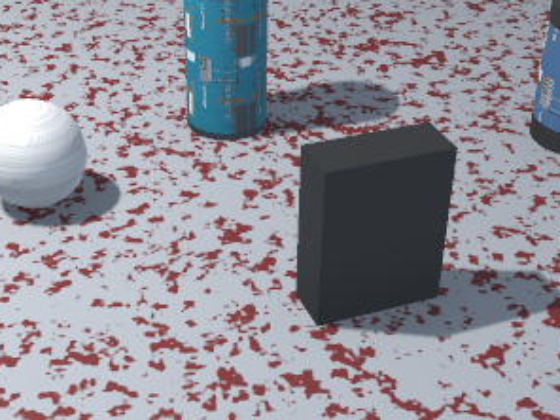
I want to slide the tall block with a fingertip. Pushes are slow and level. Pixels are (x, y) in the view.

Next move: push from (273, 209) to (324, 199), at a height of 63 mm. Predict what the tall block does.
It slides along with almost no turn.
